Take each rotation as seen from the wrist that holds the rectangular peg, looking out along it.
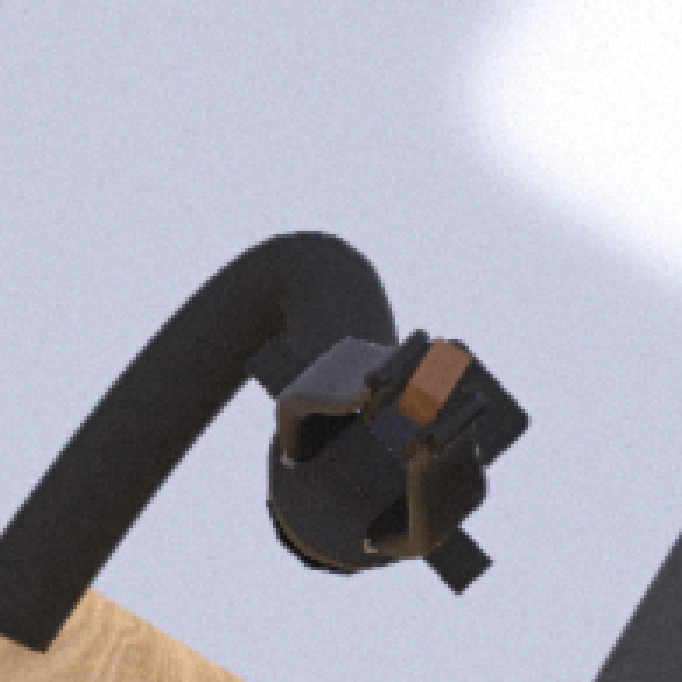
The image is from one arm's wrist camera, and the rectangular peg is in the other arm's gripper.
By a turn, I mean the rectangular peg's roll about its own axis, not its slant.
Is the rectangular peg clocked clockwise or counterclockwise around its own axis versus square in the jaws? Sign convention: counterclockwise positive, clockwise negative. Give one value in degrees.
-15
